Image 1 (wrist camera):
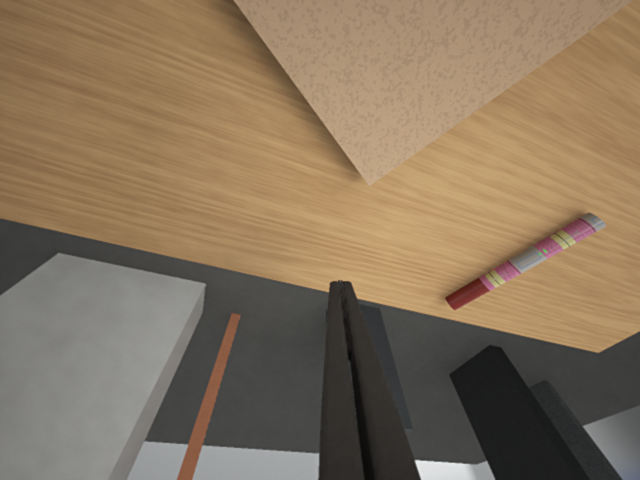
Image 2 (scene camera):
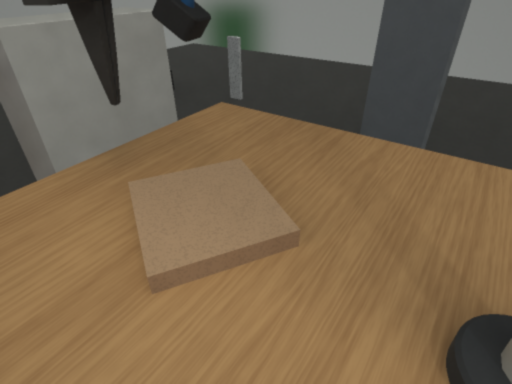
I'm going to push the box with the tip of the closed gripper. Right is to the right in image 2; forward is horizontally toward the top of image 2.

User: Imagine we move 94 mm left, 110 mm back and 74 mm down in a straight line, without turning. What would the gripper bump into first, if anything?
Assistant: Nothing
